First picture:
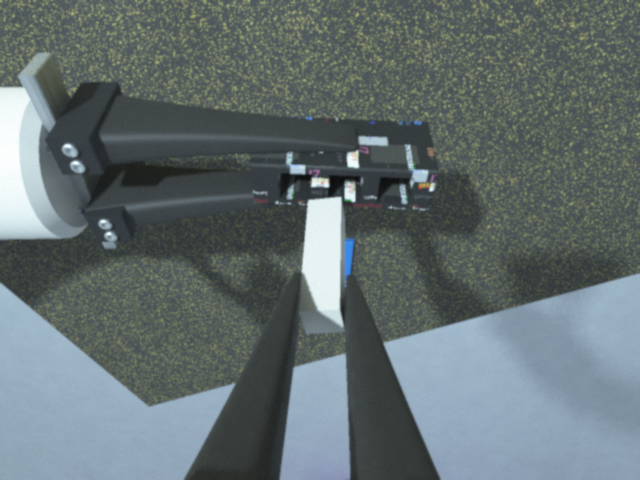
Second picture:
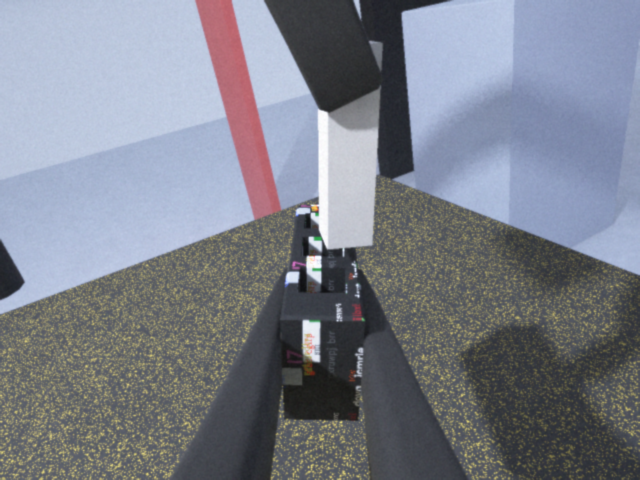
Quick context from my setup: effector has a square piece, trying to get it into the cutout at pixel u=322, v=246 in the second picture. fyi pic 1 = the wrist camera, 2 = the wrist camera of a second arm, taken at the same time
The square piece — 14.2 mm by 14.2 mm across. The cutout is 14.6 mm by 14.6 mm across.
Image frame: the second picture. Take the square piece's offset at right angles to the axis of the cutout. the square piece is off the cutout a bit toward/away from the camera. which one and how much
toward, 7 mm

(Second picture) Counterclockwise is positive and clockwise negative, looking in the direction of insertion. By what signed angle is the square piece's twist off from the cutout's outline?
+11°

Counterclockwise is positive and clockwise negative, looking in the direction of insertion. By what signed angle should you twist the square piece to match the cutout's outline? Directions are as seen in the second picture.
-11°

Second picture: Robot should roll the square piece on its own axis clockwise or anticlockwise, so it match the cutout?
clockwise

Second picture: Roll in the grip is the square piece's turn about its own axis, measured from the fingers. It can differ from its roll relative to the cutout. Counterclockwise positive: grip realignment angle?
-11°

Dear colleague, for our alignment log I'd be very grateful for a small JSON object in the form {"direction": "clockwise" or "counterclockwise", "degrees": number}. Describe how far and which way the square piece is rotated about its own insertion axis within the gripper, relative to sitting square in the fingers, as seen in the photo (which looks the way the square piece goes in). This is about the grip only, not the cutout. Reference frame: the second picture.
{"direction": "counterclockwise", "degrees": 11}

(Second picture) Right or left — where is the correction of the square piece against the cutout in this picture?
Left

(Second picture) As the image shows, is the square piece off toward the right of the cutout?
Yes
